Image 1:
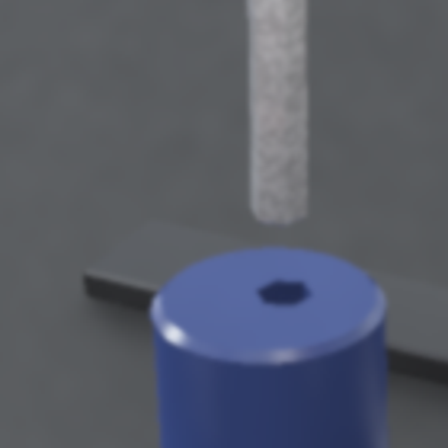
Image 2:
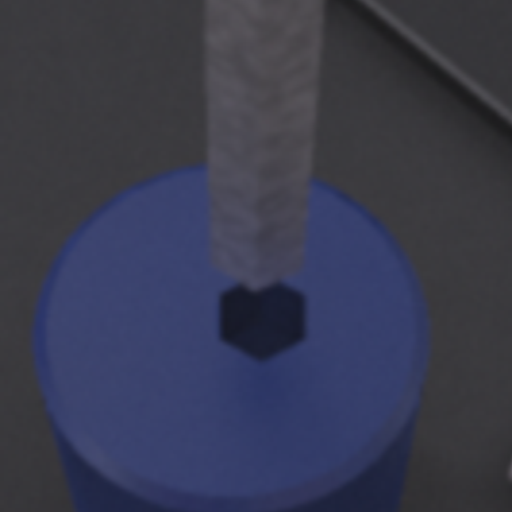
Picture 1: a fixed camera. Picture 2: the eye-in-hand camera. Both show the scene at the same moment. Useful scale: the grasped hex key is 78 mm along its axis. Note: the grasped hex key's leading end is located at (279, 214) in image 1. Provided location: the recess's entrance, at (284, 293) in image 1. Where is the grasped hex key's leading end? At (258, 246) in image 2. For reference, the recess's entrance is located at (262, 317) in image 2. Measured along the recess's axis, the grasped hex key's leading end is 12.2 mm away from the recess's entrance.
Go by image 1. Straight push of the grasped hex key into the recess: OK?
Not yet. Roll the grasped hex key 4.1 degrees anticlockwise, as seen from its top. Then push it straight in.
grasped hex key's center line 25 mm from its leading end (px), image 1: (277, 47)
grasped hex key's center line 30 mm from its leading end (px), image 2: (265, 24)
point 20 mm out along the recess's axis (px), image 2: (261, 194)
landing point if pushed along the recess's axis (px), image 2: (258, 317)
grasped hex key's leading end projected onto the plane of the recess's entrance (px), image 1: (282, 293)
